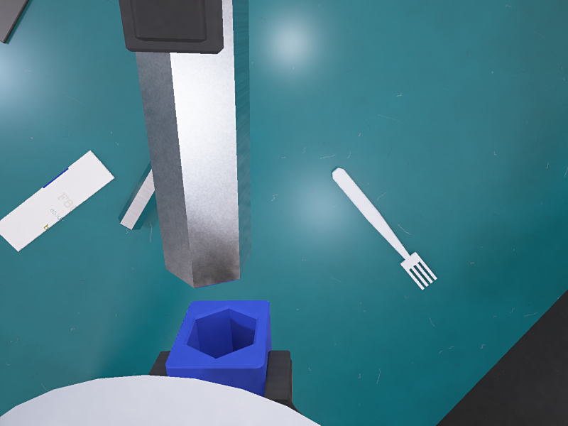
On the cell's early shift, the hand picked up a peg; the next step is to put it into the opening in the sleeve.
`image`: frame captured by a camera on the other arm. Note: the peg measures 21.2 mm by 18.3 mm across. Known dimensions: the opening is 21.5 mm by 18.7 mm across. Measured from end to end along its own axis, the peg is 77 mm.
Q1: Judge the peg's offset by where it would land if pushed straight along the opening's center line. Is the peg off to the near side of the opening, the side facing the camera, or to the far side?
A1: near
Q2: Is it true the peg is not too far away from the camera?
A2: Yes
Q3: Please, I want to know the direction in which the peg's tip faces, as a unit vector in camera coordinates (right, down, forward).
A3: [-0.03, 0.88, 0.47]
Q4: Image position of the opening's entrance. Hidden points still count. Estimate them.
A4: x=222, y=329
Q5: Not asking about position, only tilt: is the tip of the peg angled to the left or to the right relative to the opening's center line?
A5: Left
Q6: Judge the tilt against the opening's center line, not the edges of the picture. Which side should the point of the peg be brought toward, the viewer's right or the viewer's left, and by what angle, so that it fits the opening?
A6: The viewer's right, 2°
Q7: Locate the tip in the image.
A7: x=210, y=265
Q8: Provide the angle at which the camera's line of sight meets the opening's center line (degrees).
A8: 51°
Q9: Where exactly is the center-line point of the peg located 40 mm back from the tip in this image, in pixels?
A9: x=198, y=101
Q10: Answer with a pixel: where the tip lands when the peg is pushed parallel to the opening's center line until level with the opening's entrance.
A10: x=219, y=344
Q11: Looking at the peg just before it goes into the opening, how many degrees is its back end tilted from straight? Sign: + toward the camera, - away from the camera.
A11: +6°
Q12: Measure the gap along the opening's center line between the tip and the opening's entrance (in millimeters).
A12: 25 mm
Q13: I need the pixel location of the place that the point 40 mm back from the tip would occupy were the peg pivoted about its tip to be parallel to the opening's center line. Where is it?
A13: x=191, y=98
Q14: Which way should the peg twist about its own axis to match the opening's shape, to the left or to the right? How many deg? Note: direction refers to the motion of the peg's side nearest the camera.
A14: Right, 9°
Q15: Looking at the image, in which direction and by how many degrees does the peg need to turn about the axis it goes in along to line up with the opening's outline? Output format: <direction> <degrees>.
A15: counterclockwise 9
